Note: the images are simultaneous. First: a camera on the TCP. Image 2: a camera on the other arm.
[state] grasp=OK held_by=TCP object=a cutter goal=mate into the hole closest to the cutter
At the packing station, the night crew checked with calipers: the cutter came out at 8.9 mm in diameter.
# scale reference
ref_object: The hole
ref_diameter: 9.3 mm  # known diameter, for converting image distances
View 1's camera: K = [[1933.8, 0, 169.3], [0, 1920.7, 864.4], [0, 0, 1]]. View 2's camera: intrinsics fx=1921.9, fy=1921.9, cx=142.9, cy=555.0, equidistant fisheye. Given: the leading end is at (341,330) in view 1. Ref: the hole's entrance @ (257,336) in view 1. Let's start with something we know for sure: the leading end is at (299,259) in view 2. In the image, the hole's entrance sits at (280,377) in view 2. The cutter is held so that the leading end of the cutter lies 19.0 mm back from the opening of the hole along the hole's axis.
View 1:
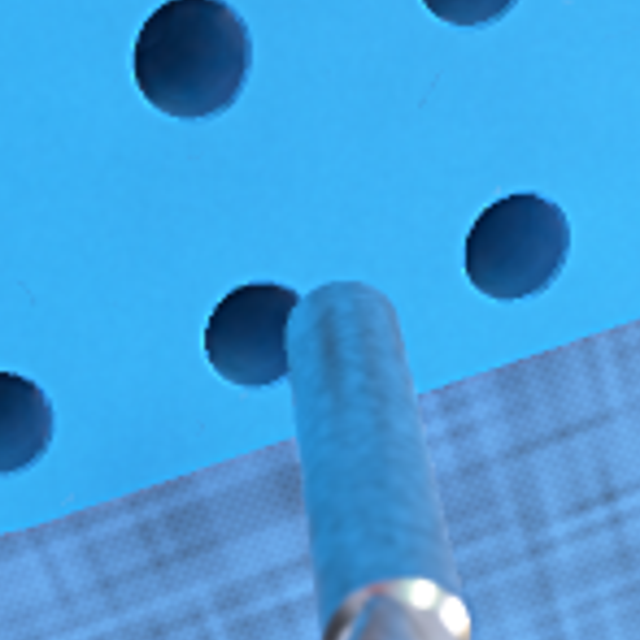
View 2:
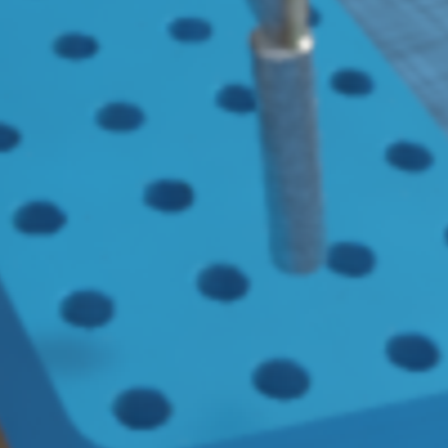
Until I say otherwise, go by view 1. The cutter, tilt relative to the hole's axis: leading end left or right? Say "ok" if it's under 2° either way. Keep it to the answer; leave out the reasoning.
Right

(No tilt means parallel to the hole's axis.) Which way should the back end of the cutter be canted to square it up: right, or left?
It should be canted right.

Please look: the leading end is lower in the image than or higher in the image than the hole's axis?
Higher

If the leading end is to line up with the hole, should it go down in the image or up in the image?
Down

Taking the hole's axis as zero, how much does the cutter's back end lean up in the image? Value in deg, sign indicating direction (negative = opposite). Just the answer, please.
-5

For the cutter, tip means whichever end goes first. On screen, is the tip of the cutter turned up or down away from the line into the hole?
up

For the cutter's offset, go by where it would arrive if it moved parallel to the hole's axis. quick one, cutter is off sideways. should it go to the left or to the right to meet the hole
to the left

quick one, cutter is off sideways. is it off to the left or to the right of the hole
to the right

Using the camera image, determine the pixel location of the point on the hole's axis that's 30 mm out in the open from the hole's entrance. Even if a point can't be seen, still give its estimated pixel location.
(362,468)

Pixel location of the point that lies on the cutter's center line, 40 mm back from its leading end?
(388,601)

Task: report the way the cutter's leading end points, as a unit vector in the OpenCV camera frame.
[0.00, -0.63, 0.77]

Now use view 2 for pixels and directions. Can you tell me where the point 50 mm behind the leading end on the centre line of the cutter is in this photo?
(277,10)

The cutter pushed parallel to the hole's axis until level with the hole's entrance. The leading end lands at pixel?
(281,348)

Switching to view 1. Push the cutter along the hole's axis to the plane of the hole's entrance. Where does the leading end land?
(275,258)
